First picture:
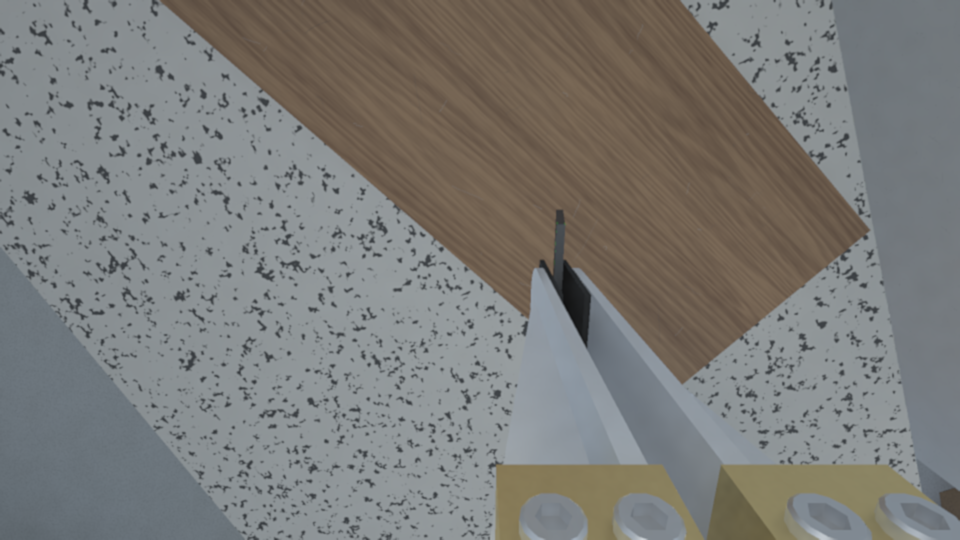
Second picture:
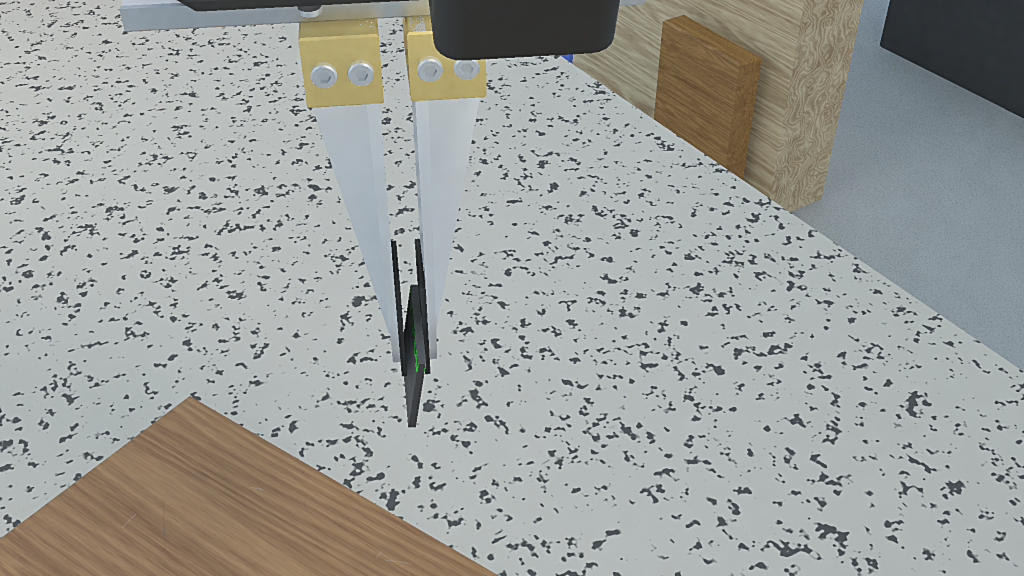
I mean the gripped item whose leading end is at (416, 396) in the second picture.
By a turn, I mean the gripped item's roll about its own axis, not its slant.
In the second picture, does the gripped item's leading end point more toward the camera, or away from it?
toward
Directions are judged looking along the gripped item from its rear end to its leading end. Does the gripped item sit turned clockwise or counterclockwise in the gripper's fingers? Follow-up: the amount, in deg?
9° counterclockwise
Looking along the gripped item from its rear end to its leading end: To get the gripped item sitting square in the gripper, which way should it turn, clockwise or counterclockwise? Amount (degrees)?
9° clockwise
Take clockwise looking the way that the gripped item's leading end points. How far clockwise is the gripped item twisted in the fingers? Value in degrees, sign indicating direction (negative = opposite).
-9
